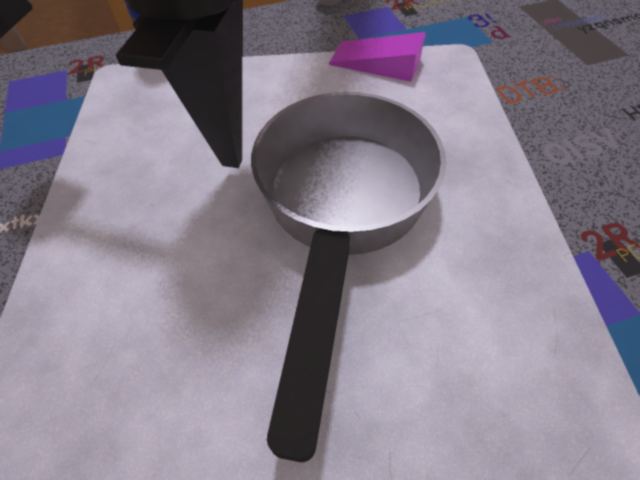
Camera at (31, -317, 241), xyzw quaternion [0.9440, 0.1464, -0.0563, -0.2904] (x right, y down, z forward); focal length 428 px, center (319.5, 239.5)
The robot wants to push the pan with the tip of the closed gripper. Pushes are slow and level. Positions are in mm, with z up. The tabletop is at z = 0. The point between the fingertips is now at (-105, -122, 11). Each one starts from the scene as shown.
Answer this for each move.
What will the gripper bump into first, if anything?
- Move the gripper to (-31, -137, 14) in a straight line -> The pan
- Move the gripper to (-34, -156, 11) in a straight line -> The pan
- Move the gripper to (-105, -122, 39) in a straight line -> Nothing
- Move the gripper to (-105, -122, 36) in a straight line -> Nothing
